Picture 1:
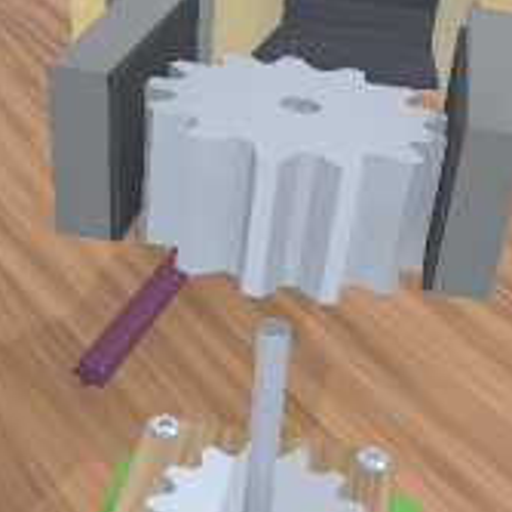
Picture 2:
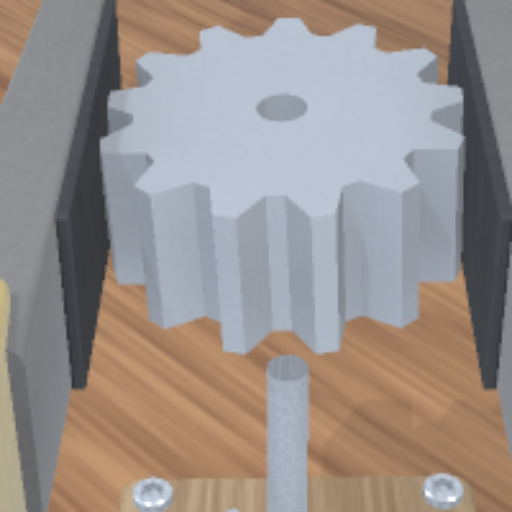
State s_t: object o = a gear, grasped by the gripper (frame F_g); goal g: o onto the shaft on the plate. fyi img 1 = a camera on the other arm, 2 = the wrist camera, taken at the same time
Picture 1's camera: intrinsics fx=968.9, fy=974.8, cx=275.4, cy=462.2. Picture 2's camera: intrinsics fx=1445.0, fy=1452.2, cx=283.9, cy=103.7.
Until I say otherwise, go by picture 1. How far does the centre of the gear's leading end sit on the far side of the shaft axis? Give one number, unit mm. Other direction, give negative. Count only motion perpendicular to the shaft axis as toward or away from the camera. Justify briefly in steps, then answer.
Picture 1: bottom at [282, 229], shaft at [274, 326]
Picture 2: bottom at [288, 236], shaft at [287, 367]
Let g be the gap along the axis, d the offset away from picture 1's camera, and s the offset to the right in picture 1
s ≈ -0.3 mm
In picture 1 it looks 14.0 mm out along the axis: 0.83 g + 0.55 d = 14.0
In picture 2 it looks 15.4 mm out along the axis: 0.78 g - 0.62 d - 0.07 s = 15.4
Solving: g = 18.2 mm, d = -2.0 mm
Answer: -2.0

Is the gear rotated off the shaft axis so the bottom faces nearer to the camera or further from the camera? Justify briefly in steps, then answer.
Bottom at [282, 229]
10 mm back along its center line: [291, 163]
If it were straight, that would be at [288, 164]
The difference has a component of 1.8 px further from the camera
At about 3.12 px/mm, that's 1.8 / 3.12 = 0.6 mm
Its back end leans asin(0.6 / 10) = 3° that way, so its bottom points nearer to the camera
Answer: nearer

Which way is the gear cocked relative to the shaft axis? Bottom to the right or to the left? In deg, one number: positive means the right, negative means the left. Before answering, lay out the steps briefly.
Bottom at [282, 229]
10 mm back along its center line: [291, 163]
If it were straight, that would be at [288, 164]
The difference has a component of 3.3 px to the right
At about 7.17 px/mm, that's 3.3 / 7.17 = 0.5 mm
Its back end leans asin(0.5 / 10) = 3° that way, so its bottom points to the left
Answer: -3
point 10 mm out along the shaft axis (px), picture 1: [280, 271]
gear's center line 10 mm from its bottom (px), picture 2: [284, 167]
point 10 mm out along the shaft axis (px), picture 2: [287, 302]
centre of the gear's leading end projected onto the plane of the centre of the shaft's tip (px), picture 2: [287, 357]
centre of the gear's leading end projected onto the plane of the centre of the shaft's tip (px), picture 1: [272, 333]

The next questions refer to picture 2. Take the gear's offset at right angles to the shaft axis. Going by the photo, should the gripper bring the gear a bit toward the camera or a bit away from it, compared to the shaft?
A bit toward the camera, 2.0 mm.

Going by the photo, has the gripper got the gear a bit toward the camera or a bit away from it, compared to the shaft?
A bit away from the camera, 2.0 mm.
